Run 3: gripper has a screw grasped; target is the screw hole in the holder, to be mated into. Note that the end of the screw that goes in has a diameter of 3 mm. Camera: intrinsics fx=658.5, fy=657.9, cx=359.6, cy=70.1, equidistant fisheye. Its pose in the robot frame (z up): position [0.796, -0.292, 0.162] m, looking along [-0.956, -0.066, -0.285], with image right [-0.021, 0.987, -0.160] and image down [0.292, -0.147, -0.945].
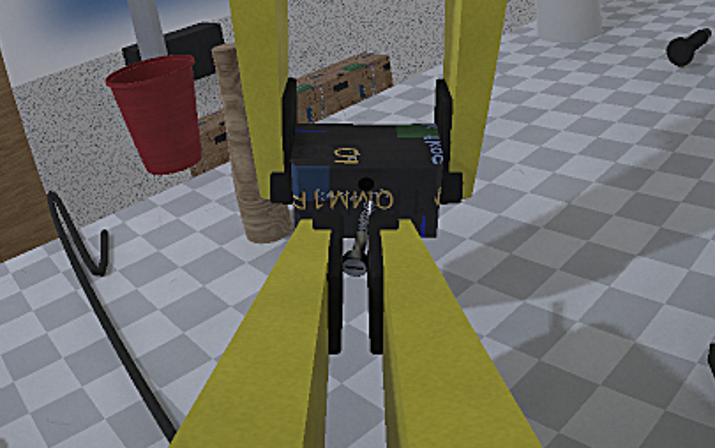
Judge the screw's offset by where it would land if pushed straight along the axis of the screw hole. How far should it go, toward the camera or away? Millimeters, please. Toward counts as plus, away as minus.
+1.3 mm
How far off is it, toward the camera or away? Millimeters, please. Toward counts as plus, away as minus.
-1.3 mm
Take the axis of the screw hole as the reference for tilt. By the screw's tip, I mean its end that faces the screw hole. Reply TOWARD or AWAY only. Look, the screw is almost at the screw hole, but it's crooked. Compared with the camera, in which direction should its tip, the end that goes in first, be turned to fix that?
TOWARD
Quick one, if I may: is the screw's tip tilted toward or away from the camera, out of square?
Away
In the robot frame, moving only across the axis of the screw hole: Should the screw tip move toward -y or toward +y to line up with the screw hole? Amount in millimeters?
0.6 mm -y
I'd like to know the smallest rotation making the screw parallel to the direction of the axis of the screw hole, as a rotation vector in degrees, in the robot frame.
[1, 4, 8]
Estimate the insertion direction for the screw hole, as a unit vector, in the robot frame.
[-0.99, 0.00, 0.16]
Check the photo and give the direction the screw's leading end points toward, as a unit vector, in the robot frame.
[-0.98, 0.15, 0.09]
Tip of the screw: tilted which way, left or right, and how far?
9° to the right
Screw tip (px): (369, 205)
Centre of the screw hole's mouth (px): (366, 184)
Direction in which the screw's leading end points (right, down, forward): [0.15, -0.40, 0.91]
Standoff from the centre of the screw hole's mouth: 7.0 mm
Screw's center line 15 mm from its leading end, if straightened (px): (370, 245)
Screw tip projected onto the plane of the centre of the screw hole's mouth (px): (369, 188)
